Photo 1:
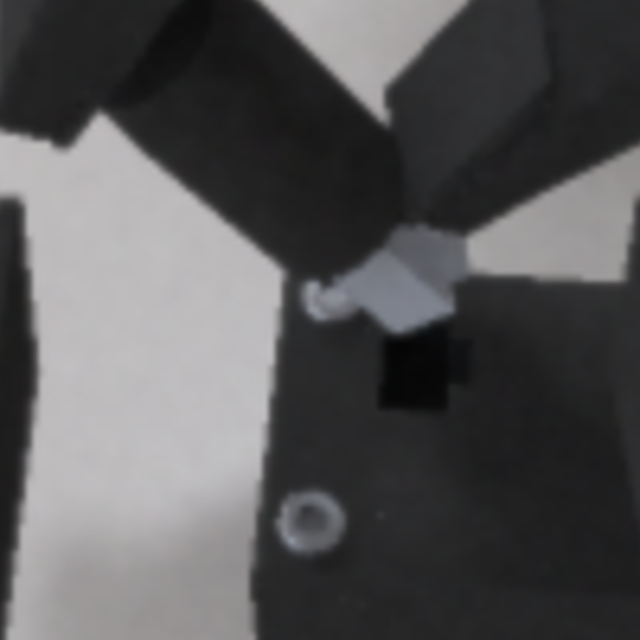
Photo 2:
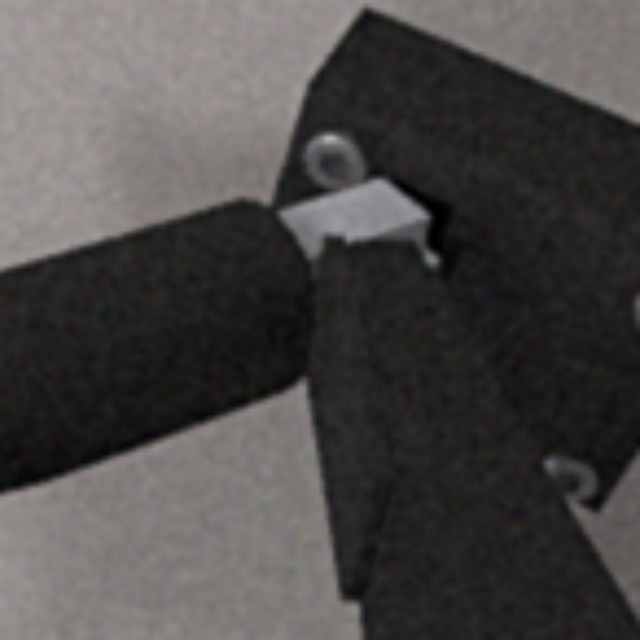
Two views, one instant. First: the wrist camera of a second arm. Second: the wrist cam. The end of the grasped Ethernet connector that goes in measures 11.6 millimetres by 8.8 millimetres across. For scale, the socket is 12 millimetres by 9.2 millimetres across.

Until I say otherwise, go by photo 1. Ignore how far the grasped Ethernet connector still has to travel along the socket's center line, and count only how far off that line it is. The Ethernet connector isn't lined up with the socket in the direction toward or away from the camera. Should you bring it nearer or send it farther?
Nearer

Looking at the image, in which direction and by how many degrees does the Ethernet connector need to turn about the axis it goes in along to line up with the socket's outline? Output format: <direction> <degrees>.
clockwise 9

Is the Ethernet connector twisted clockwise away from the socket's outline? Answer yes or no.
No
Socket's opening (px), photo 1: [415, 358]
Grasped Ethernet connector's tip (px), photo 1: [421, 274]
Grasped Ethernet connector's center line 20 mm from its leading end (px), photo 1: [310, 174]
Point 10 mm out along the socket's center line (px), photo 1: [418, 307]
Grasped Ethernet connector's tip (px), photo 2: [395, 248]
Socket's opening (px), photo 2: [405, 238]
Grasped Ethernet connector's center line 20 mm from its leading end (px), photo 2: [218, 311]
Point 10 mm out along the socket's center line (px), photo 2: [374, 297]
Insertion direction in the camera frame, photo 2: [0.47, -0.48, 0.74]
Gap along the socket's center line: 8 mm
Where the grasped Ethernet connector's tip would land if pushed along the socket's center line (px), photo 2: [420, 201]
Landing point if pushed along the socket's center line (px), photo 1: [418, 317]
